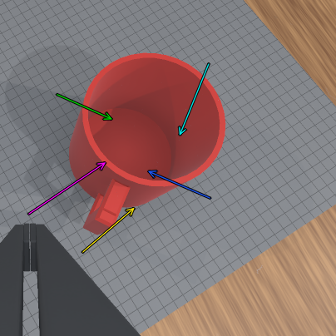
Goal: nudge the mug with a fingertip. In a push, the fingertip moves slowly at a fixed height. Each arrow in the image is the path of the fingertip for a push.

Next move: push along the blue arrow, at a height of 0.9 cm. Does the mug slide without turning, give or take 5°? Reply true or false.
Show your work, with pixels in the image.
The push goes from (210, 198) to (149, 171).
In the image, it goes mostly left.
The center of mass is at (129, 148). Projected to the push's height, it's at (120, 158).
The push's line passes through the center of mass.
Pushing left, through the center of mass, slides it with almost no turn.
Answer: true
